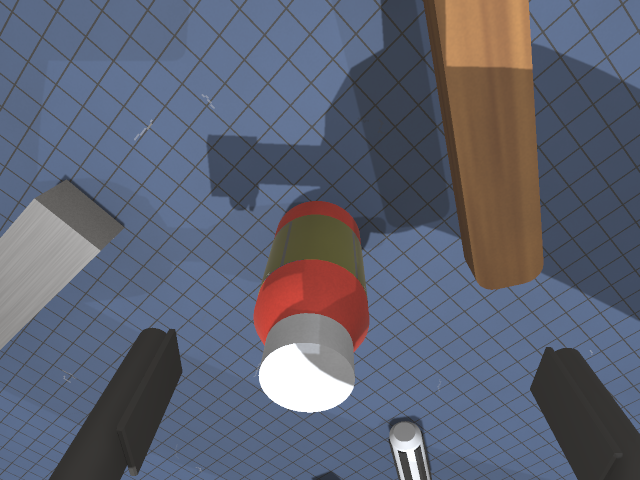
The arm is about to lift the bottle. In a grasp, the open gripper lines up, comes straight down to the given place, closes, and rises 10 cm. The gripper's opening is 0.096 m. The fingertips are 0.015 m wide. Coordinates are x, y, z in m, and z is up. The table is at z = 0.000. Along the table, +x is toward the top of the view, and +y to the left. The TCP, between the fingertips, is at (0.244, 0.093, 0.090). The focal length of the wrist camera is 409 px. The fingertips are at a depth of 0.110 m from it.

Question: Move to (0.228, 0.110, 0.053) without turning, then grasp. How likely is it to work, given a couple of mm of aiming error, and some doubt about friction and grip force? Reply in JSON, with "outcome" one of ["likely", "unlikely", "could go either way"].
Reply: {"outcome": "likely"}

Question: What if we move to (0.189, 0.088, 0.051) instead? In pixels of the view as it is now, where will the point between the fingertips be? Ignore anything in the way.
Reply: (359, 390)

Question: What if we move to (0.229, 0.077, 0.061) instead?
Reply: (396, 333)

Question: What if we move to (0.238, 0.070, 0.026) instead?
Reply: (404, 258)

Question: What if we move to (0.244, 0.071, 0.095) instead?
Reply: (442, 377)

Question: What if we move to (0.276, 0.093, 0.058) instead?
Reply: (356, 203)

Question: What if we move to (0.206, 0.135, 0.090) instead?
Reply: (218, 446)

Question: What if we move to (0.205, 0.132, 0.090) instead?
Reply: (228, 449)

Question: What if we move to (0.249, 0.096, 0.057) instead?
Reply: (344, 277)
